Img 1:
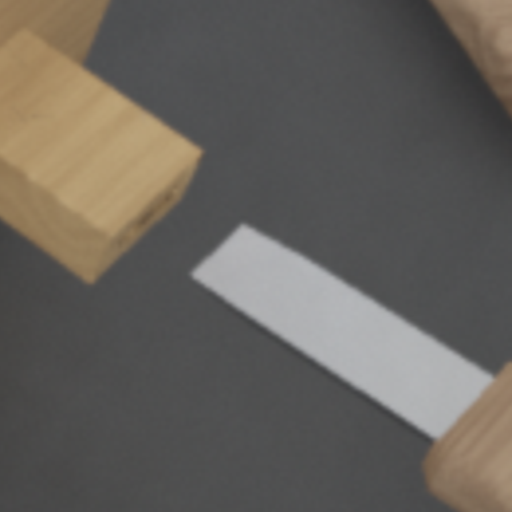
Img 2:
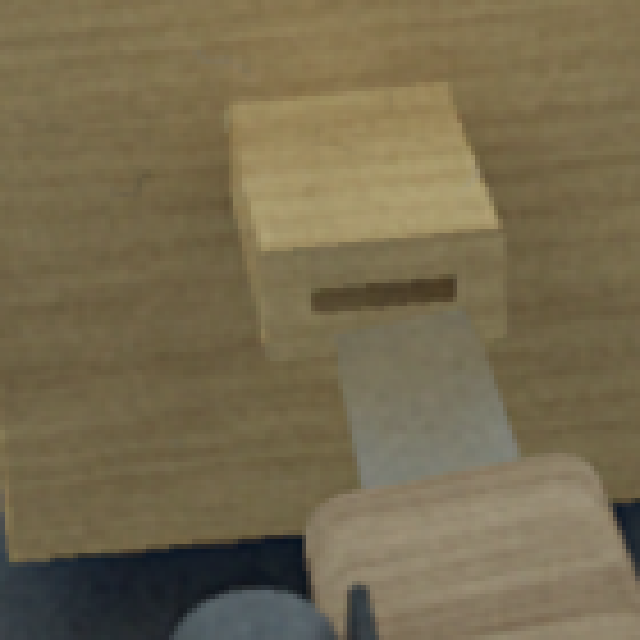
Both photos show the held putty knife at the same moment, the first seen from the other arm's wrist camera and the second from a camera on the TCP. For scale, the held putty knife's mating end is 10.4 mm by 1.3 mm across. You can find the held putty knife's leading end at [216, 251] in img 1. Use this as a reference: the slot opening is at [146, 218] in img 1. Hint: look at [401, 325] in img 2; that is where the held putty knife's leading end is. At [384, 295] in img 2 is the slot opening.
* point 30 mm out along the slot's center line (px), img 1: [367, 377]
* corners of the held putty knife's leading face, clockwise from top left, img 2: [336, 334], [464, 308], [465, 316], [338, 342]
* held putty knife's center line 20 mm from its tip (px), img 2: [432, 441]
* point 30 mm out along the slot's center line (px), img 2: [448, 510]
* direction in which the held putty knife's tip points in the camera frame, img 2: [0.01, -0.30, 0.95]
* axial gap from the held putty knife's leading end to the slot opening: 9 mm
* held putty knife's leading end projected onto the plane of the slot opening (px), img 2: [383, 268]
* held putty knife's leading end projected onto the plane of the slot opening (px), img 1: [153, 205]
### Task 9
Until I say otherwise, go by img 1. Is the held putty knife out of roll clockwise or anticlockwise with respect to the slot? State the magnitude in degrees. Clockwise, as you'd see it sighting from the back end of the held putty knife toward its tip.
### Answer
7.6° anticlockwise
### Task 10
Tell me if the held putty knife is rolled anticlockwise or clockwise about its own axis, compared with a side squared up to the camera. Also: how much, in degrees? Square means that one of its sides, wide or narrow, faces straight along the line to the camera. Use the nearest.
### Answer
33.6° clockwise
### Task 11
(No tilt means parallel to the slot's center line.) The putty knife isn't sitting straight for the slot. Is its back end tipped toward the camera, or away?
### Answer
Toward
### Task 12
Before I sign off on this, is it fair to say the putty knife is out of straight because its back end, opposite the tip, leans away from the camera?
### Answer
No
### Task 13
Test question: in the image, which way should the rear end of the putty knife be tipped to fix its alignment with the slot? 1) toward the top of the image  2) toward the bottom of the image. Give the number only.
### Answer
2
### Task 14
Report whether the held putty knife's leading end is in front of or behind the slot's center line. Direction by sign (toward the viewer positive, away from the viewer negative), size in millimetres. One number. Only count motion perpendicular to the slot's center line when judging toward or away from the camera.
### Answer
2
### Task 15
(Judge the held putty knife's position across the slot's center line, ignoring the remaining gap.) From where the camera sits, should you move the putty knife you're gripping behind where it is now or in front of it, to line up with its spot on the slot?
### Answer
Behind
